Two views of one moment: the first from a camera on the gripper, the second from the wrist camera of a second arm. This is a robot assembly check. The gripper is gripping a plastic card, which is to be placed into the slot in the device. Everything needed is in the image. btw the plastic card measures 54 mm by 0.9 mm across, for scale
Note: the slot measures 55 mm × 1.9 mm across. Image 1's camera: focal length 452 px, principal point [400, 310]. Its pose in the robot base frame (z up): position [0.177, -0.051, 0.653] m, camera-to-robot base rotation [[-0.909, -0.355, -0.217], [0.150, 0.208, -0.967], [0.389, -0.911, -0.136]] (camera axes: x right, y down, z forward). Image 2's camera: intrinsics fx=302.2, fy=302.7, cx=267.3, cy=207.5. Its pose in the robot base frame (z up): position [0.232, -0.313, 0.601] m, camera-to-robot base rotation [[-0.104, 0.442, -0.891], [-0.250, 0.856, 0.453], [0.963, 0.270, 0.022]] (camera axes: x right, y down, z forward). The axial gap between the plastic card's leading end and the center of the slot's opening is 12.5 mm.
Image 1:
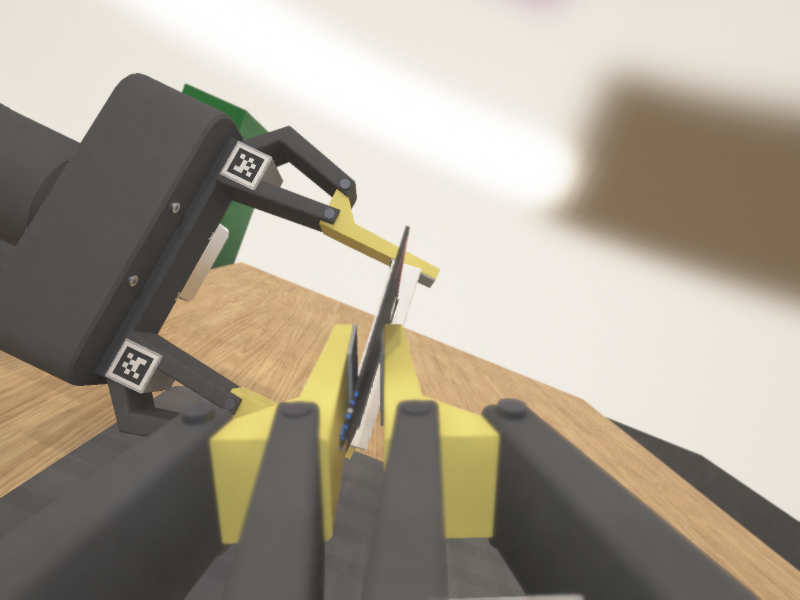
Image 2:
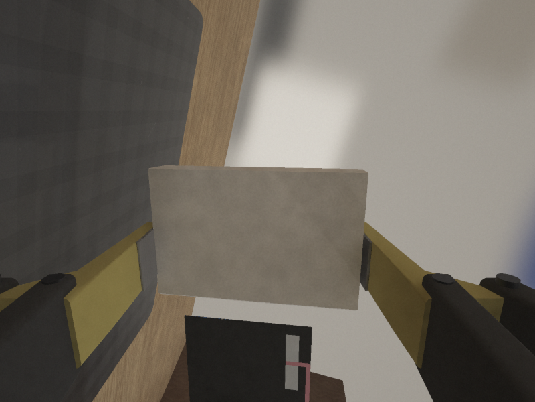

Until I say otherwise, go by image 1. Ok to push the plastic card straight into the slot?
Yes. It's lined up and straight, so guide it straight in.
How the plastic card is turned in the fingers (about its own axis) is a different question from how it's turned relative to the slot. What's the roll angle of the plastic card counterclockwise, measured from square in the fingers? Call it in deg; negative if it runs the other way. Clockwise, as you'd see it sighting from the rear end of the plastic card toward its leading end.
-18
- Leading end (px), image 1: [376, 362]
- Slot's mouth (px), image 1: [376, 362]
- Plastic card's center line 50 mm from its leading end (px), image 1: [372, 360]
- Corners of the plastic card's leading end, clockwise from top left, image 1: [394, 298], [397, 299], [356, 429], [354, 428]
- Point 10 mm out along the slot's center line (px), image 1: [376, 362]
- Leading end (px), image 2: [246, 321]
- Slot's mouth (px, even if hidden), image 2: [246, 293]
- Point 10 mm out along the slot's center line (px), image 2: [246, 315]
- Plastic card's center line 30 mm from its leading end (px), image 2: [247, 382]
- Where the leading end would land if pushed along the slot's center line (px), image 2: [246, 293]
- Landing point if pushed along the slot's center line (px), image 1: [376, 363]
